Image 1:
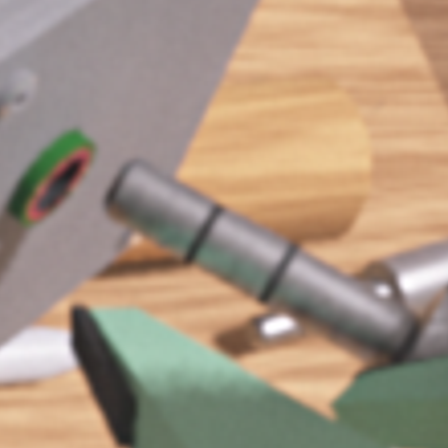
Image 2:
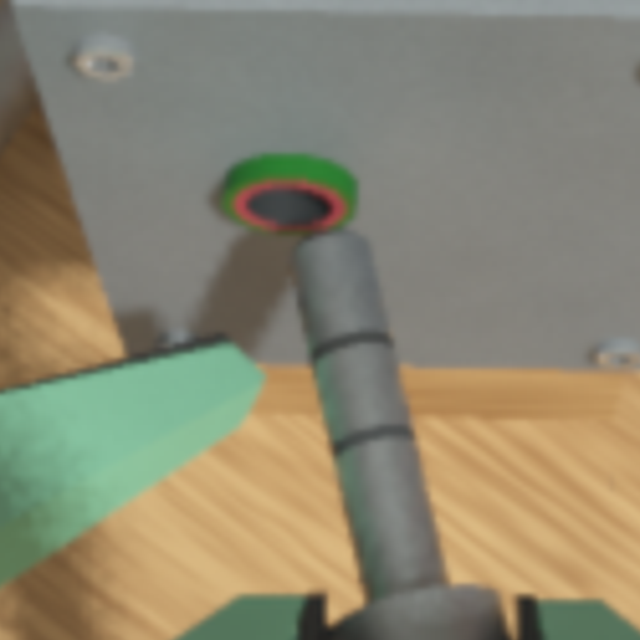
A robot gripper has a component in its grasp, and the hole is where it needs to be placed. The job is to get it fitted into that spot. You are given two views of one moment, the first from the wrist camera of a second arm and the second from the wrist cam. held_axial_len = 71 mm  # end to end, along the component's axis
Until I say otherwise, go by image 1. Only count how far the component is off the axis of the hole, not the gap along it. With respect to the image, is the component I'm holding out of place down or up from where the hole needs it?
up
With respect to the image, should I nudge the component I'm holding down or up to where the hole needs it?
down
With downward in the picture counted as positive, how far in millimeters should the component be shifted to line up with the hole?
+3.5 mm
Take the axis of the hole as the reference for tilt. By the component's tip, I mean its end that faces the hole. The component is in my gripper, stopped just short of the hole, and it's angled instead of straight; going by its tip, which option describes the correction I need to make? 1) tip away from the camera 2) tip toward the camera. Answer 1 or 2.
1
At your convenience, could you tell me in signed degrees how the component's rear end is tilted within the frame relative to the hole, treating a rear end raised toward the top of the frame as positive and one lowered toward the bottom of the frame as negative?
+10.4°
